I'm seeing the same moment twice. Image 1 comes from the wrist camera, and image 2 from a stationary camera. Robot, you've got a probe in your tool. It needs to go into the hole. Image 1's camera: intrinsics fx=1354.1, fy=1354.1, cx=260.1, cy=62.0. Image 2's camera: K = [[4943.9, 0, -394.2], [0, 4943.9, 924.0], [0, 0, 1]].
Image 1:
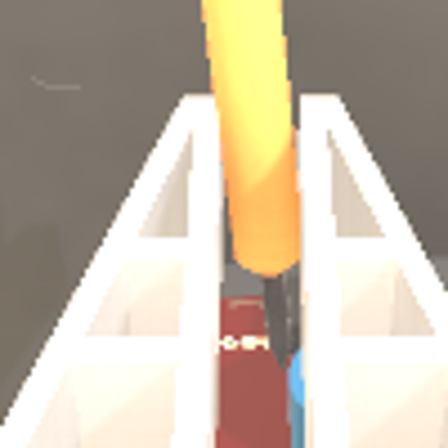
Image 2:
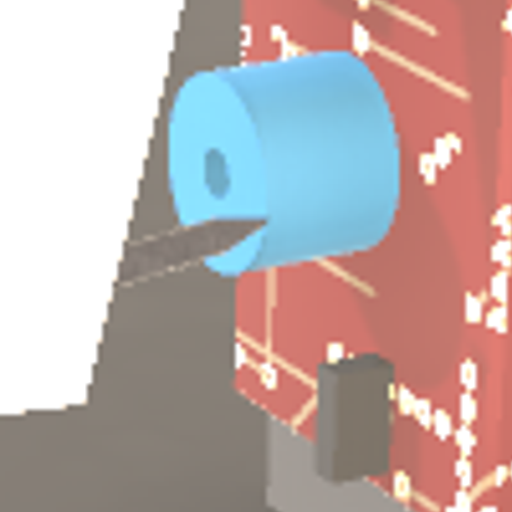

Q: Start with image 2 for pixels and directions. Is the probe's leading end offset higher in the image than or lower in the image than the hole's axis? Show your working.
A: Tip at [267, 220], hole at [216, 174]
Gap along the axis ≈ 0.2 mm
Pushed straight in, it lands at [269, 219]
Its miss has a component of 54.5 px down in the image
Scale that way ≈ 15.56 px/mm
Offset = 54.5 / 15.56 = 3.5 mm
Answer: Lower
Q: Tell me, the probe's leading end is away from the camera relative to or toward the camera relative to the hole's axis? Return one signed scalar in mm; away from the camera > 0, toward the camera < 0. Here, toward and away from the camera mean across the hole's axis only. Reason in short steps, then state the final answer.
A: Image 2: tip at [267, 220], hole at [216, 174]
Image 1: tip at [283, 370], hole at [357, 376]
Let g be the gap along the axis, d the offset away from image 2's camera, and s the offset downward in image 2
s ≈ 3.5 mm
In image 2 it looks -2.7 mm out along the axis: 0.89 g + 0.46 d = -2.7
In image 1 it looks -7.2 mm across the axis (right is positive): 0.9 d - 0.44 s = -7.2
Solving: g = 0.2 mm, d = -6.3 mm
Answer: -6.3
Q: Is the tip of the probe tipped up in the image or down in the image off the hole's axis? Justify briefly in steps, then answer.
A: Tip at [267, 220]
10 mm back along its center line: [134, 262]
If it were straight, that would be at [128, 245]
The difference has a component of 17.1 px down in the image
At about 15.84 px/mm, that's 17.1 / 15.84 = 1.1 mm
Its back end leans asin(1.1 / 10) = 6° that way, so its tip points up in the image
Answer: Up
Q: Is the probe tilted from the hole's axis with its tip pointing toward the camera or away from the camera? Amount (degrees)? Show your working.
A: If it were straight, the probe would be seen about 62° from end-on
It's seen about 61° from end-on
Its back end leans 62 - 61 = 1° toward the camera, so its tip points away from the camera
Answer: Away, 1°
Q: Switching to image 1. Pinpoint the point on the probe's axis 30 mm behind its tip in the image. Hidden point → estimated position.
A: [252, 102]
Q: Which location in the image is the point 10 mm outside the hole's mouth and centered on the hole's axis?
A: [358, 299]
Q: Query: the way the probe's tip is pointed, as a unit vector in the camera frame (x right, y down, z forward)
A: [0.10, 0.88, 0.47]
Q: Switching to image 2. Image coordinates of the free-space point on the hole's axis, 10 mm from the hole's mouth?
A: [79, 198]
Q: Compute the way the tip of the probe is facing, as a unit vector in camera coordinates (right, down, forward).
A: [0.89, -0.31, 0.33]
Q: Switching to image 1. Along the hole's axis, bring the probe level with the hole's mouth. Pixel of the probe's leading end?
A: [283, 371]
